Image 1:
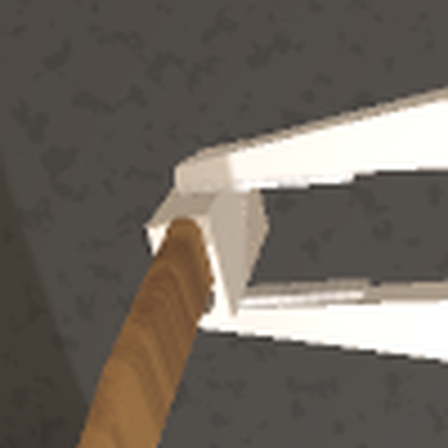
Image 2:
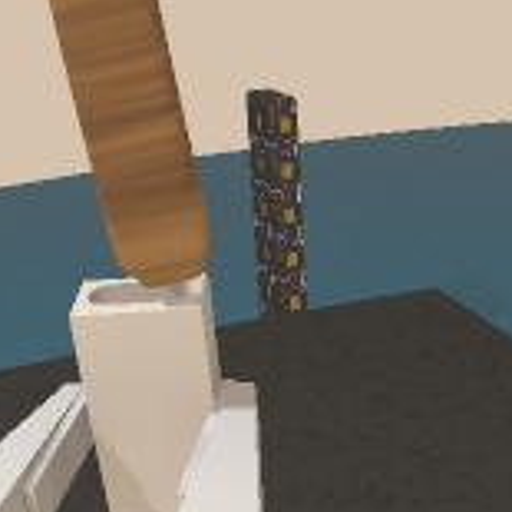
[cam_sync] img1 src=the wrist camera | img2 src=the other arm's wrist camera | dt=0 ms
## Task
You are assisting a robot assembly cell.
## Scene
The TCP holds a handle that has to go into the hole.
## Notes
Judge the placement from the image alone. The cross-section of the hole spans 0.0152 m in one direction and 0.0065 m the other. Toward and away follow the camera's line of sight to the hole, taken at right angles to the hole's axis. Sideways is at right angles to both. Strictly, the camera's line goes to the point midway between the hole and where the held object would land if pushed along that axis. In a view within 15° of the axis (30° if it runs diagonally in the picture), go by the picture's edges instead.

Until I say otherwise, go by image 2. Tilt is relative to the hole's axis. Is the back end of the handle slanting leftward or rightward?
It slants leftward.
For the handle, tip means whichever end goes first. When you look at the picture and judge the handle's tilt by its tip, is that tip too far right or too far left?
The tip is too far right.
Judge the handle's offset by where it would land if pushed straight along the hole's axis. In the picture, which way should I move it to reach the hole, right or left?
left
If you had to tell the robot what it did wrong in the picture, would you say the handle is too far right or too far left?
I'd say it's too far right.
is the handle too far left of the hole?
no
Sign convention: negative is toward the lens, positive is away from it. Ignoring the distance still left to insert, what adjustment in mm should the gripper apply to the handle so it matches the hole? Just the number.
3.9
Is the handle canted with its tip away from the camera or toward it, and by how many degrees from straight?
Tip toward the camera, 5°
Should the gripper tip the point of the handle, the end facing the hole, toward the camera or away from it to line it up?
Away from it
